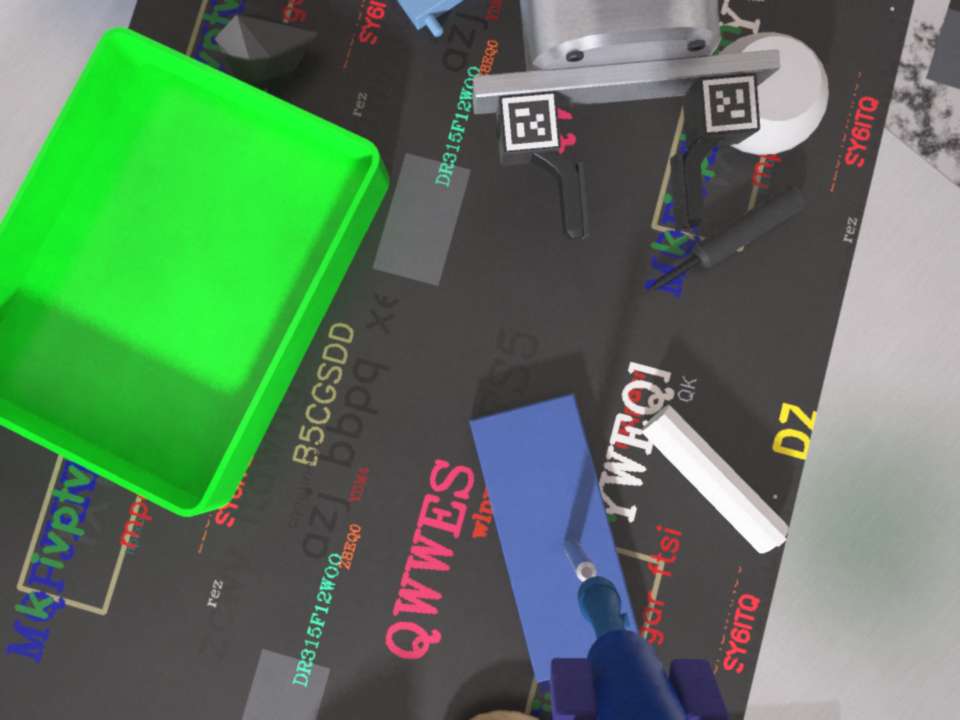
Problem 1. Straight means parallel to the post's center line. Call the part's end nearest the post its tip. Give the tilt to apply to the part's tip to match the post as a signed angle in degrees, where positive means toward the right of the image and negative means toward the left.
-1.5°

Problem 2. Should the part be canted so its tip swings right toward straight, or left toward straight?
Left

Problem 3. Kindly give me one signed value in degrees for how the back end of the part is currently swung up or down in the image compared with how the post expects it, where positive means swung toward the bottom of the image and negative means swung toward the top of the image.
+3.3°

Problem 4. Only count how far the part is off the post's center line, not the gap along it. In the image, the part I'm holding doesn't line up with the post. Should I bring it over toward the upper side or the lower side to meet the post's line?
upper

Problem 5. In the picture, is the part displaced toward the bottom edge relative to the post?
Yes
